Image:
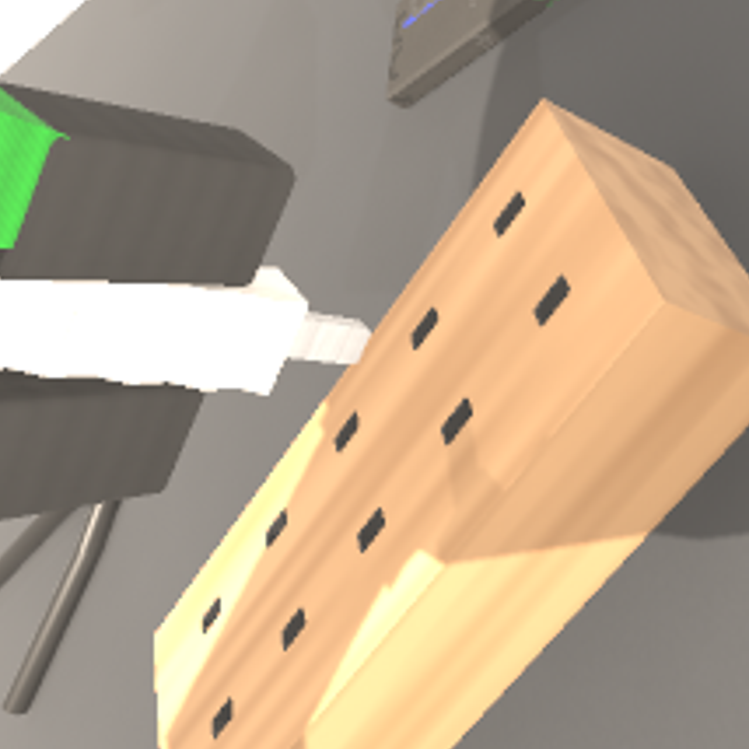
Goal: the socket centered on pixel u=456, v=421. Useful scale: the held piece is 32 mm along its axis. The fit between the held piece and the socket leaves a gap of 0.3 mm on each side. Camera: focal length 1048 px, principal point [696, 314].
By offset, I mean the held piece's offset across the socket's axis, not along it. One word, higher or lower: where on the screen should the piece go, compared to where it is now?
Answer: lower
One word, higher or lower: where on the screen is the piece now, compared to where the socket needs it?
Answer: higher
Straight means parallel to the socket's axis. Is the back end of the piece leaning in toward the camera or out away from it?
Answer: toward
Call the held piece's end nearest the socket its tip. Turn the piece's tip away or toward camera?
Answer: toward
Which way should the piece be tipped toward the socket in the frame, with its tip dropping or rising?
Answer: dropping
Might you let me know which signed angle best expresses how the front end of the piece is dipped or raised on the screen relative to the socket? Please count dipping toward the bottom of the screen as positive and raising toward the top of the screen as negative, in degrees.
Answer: -8°
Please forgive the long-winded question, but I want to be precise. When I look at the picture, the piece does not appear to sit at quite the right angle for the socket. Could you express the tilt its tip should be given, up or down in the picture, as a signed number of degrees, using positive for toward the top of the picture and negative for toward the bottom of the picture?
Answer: -8°
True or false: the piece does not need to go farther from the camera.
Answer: True
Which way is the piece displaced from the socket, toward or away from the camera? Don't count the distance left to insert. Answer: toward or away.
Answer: away
